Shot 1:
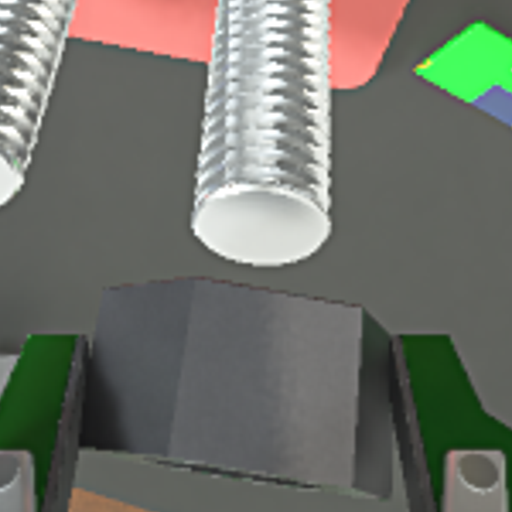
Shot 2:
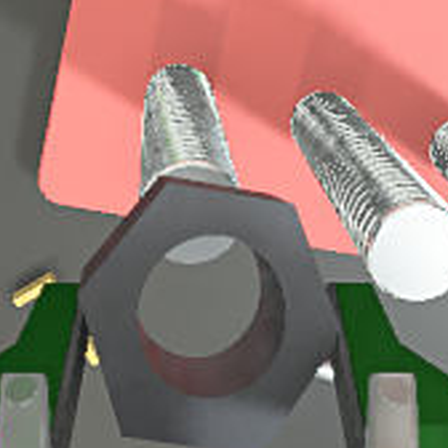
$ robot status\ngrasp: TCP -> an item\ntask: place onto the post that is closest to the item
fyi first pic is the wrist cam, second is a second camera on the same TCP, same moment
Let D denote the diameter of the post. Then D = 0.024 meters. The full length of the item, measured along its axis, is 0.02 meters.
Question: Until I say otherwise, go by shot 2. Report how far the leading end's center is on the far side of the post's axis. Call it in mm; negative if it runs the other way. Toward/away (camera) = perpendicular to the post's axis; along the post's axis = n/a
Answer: 6.2

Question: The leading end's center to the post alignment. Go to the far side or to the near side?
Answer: Near side

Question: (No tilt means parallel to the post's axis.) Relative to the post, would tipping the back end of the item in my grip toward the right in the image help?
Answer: No

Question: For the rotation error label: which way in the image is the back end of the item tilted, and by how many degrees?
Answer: Right, 6°

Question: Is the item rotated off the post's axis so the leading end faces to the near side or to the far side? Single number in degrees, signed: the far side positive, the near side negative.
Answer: 17

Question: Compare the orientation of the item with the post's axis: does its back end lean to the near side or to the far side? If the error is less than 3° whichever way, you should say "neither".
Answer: Near side

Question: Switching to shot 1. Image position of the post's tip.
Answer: (260, 229)

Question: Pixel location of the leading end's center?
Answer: (252, 314)

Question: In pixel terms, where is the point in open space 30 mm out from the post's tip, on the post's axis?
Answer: (249, 417)

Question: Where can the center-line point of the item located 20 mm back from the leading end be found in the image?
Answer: (233, 470)

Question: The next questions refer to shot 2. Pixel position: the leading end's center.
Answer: (197, 287)

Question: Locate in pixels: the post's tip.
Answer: (191, 214)

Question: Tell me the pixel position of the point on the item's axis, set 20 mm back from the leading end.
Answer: (212, 314)

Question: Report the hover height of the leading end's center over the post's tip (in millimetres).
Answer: 18.1 mm

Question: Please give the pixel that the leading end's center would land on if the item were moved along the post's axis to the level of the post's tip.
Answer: (192, 241)

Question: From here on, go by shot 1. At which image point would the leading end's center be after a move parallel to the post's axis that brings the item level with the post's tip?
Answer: (259, 207)

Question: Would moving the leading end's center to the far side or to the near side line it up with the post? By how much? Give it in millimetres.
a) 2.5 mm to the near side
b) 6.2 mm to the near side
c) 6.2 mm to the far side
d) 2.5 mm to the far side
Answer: c

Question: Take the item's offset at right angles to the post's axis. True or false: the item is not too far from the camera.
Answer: True
